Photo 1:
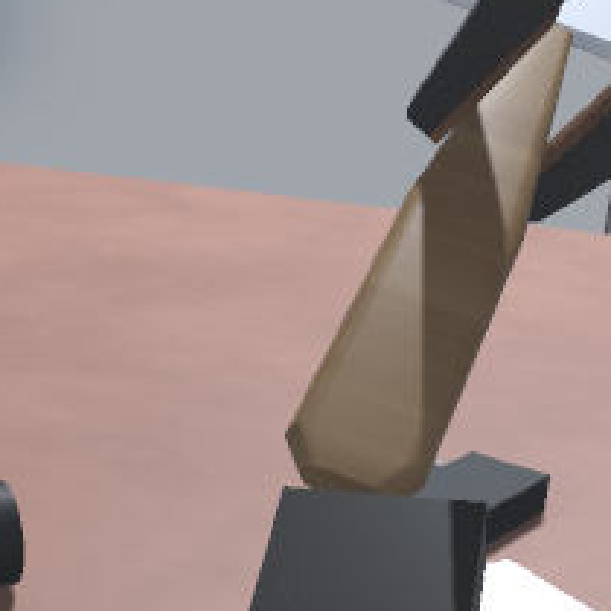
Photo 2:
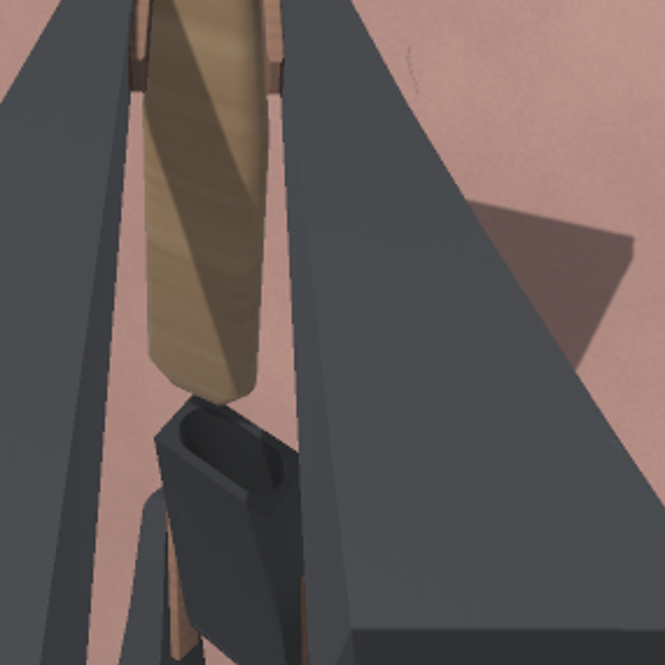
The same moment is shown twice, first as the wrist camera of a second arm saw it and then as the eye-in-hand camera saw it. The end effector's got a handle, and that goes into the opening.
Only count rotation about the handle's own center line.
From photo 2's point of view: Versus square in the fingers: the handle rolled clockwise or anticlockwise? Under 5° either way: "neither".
clockwise

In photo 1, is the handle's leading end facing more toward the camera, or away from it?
toward

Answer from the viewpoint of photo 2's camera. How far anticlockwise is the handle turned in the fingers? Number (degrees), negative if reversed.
-25

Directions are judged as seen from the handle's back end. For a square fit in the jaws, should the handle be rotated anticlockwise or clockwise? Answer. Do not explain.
anticlockwise

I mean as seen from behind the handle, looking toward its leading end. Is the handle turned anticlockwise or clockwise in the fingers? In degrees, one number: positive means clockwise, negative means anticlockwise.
+25
